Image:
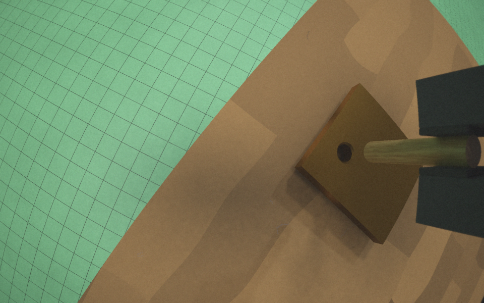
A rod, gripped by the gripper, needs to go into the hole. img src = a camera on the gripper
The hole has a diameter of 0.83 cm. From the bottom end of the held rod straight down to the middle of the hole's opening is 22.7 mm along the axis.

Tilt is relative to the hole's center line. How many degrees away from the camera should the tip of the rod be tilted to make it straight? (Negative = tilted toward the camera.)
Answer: -7°
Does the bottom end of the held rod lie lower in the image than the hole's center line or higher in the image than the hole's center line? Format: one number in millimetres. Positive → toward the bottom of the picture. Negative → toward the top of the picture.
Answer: +2
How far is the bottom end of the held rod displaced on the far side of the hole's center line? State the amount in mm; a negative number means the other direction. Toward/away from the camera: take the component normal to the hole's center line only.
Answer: -4
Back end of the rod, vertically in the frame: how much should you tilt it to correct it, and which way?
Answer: 6°, up
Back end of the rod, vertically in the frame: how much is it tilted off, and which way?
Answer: 6°, down
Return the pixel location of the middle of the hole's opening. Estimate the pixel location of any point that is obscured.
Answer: (345, 152)
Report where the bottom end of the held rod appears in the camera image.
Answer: (372, 152)
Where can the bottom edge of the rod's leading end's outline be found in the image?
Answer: (373, 162)
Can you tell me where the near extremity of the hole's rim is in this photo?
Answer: (338, 154)
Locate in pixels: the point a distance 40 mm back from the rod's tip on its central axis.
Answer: (453, 151)
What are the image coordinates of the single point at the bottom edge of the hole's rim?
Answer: (347, 161)
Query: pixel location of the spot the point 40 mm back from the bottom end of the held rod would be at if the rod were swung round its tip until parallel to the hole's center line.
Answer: (460, 133)
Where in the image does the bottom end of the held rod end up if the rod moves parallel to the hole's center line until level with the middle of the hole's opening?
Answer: (340, 158)
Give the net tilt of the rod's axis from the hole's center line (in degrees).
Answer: 9°
